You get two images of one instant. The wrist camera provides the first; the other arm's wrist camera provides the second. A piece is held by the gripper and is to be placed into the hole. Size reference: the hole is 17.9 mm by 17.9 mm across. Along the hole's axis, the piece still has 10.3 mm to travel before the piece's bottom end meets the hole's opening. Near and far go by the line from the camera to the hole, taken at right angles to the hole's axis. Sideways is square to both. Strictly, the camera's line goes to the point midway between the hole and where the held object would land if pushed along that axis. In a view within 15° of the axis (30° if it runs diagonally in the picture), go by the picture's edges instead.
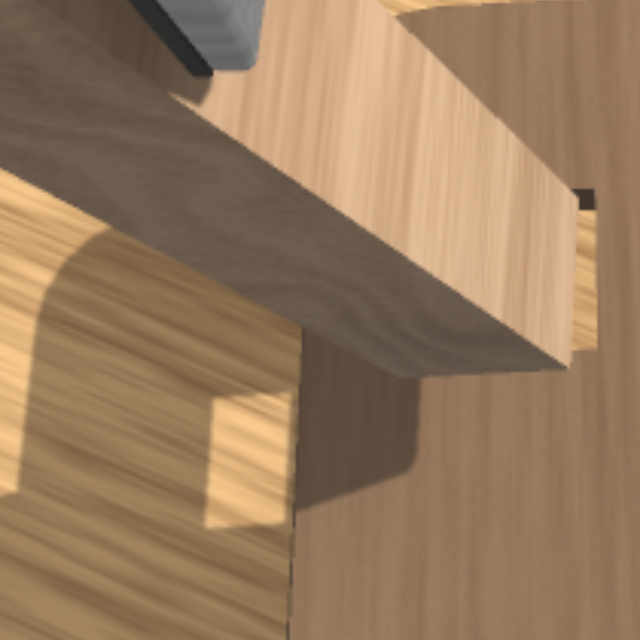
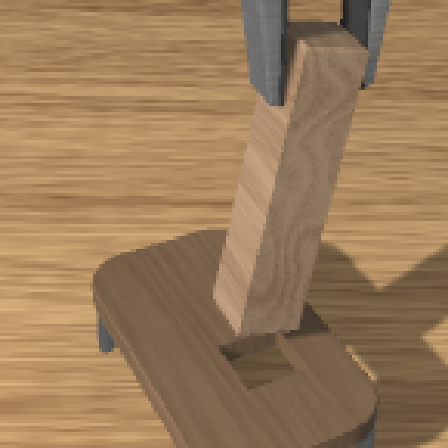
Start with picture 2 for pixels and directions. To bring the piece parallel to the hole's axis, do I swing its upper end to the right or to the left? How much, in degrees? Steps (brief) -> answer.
Tip at [254, 315]
50 mm back along its center line: [294, 149]
If it were straight, that would be at [258, 156]
The difference has a component of 35.5 px to the right
At about 4.05 px/mm, that's 35.5 / 4.05 = 8.8 mm
Its upper end leans asin(8.8 / 50) = 10° that way, so its tip points to the left
Final answer: left, 10°

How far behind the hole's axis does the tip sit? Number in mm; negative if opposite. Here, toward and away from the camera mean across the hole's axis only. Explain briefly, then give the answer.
Picture 2: tip at [254, 315], hole at [263, 357]
Picture 1: tip at [494, 290], hole at [511, 272]
Let g be the gap along the axis, d the offset away from picture 2's camera, and s the offset to the right in picture 2
s ≈ -2.7 mm
In picture 2 it looks 10.7 mm out along the axis: 0.74 g + 0.68 d = 10.7
In picture 1 it looks -0.7 mm out along the axis: 0.37 g - 0.52 d + 0.77 s = -0.7
Solving: g = 10.2 mm, d = 4.6 mm
Final answer: 4.6

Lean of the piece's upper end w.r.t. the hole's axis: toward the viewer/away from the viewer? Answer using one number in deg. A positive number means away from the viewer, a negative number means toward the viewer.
6

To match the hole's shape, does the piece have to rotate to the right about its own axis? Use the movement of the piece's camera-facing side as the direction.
yes

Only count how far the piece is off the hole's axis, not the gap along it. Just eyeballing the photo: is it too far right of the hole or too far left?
It's too far left.

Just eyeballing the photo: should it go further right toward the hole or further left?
It should go further right.
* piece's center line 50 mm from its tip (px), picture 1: [214, 87]
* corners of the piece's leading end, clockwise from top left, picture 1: [426, 220], [573, 209], [565, 363], [413, 371]
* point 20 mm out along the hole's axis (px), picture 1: [472, 204]
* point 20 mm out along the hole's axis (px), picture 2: [265, 298]
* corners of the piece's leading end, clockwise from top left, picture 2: [216, 300], [268, 295], [292, 330], [238, 336]
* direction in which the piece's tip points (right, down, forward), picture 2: [-0.22, 0.90, 0.37]
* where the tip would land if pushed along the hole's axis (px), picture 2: [253, 345]
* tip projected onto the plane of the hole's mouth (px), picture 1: [512, 320]
